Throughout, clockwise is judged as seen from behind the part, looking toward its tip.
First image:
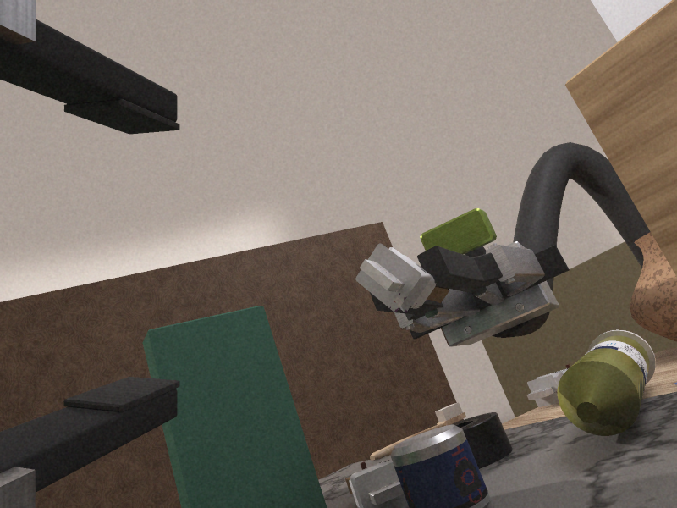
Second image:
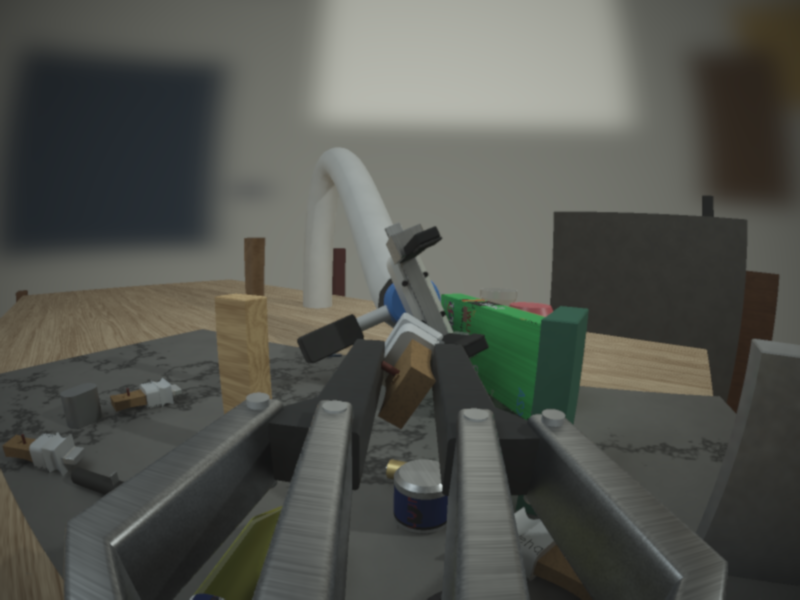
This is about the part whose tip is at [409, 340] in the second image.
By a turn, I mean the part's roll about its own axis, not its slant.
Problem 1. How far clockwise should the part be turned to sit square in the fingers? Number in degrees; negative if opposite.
-28.9
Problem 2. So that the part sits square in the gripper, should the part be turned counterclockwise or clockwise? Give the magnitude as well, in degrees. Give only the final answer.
28.9° counterclockwise
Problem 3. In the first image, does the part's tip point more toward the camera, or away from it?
Toward
